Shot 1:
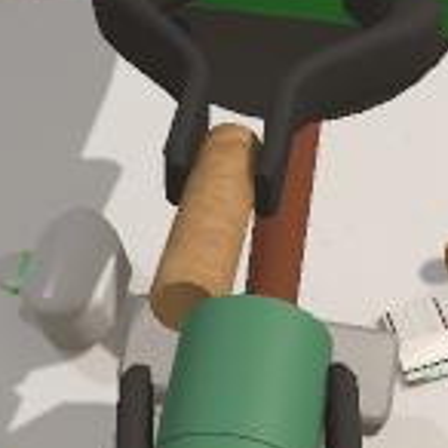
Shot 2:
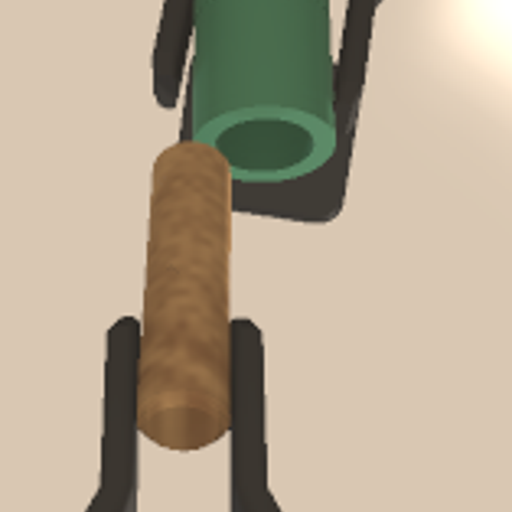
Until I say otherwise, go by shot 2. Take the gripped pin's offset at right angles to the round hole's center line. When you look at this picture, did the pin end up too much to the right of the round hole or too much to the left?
left
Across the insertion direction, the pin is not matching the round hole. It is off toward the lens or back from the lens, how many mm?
Toward the lens, 1.0 mm.
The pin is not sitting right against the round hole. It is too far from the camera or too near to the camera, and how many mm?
Too near to the camera, by 1.0 mm.
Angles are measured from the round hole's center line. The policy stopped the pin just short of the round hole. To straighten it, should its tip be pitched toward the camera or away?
Its tip should be pitched toward the camera.
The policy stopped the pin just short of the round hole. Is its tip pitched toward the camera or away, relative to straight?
Its tip is pitched away from the camera.
